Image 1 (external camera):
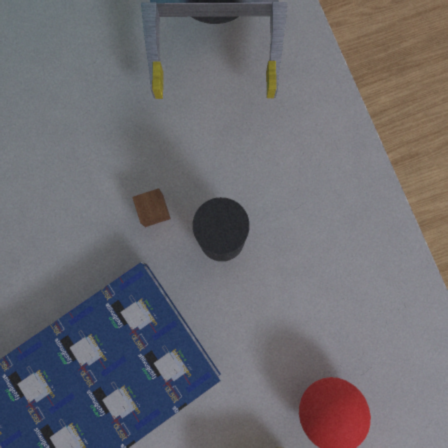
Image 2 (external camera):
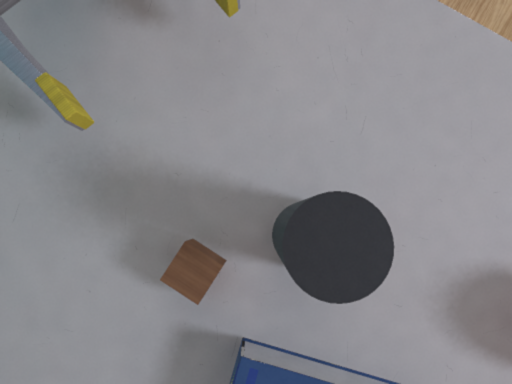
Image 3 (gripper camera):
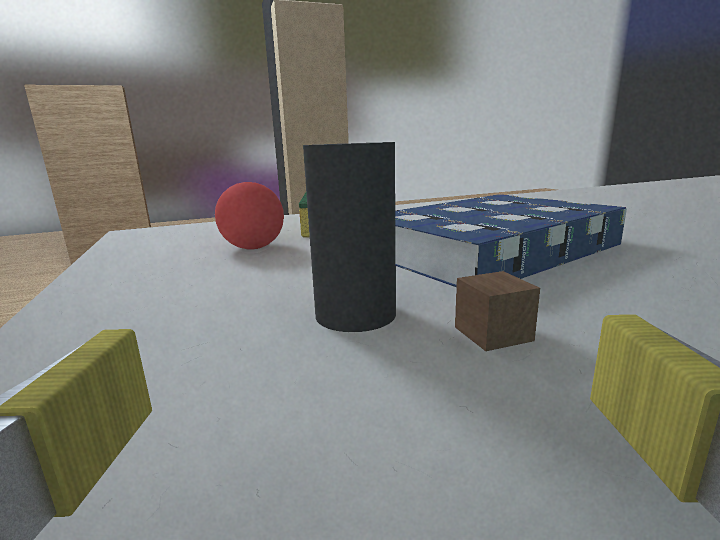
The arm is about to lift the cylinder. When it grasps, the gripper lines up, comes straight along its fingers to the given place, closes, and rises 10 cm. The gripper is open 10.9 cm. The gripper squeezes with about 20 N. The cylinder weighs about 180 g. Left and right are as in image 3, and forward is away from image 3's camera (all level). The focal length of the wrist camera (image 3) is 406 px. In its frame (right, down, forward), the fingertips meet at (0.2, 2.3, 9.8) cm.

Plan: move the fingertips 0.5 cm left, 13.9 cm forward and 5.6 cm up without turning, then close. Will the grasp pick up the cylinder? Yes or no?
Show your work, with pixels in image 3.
Open fingertips: (248, 136) and (455, 128)
Their height above the table: 10.6 cm
Way in: clear.
The fingers overlap it by 2.0 cm from their tips.
Width at the pads: 4.7 cm
Once gripped, the pads press on it about 15° from head-on.
Weight: about 180 g
Center of mass: (352, 234)
The pads can hold that.
Answer: Yes

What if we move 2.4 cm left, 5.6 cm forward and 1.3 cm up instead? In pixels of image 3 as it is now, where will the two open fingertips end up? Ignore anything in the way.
(148, 260) and (447, 251)

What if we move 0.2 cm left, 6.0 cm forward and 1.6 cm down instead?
(224, 325) and (500, 317)

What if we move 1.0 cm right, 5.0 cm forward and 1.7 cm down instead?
(248, 337) and (541, 329)

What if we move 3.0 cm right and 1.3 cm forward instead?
(279, 344) and (682, 332)

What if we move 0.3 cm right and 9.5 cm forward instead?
(253, 261) and (489, 253)

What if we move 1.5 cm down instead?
(156, 424) and (586, 413)

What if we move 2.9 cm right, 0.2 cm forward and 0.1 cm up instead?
(263, 361) and (709, 349)
